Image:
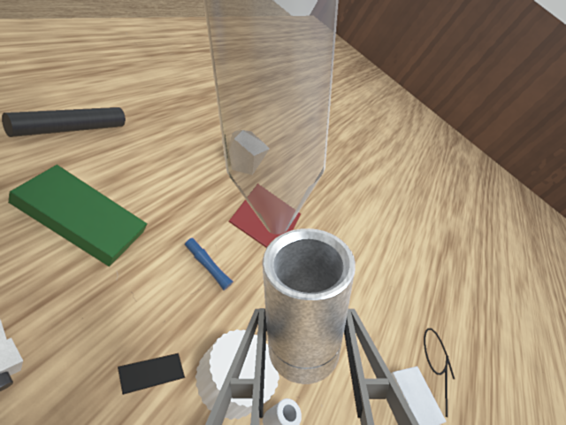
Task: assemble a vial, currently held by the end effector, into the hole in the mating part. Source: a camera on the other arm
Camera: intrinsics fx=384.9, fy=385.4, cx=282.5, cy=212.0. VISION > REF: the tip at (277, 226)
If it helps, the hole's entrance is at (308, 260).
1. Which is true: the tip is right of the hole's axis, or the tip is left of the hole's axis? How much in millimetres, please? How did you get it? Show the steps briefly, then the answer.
Tip at (277, 226), hole at (308, 260)
Gap along the axis ≈ 25.8 mm
Pushed straight in, it lands at (279, 302)
Its miss has a component of 28.2 px left
Scale that way ≈ 3.9 px/mm
Offset = 28.2 / 3.9 = 7.2 mm
=> left, 7.2 mm

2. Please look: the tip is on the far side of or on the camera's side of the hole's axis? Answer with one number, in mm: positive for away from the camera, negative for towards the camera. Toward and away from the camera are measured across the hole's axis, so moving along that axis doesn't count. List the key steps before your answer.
Tip at (277, 226), hole at (308, 260)
Gap along the axis ≈ 25.8 mm
Pushed straight in, it lands at (279, 302)
Its miss has a component of 42.7 px towards the camera
Scale that way ≈ 3.14 px/mm
Offset = 42.7 / 3.14 = 13.6 mm
=> -13.6
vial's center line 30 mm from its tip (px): (273, 79)
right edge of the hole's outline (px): (343, 261)
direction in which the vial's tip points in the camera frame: [0.01, 0.74, 0.67]
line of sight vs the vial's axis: 46°
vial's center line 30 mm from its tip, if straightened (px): (273, 79)
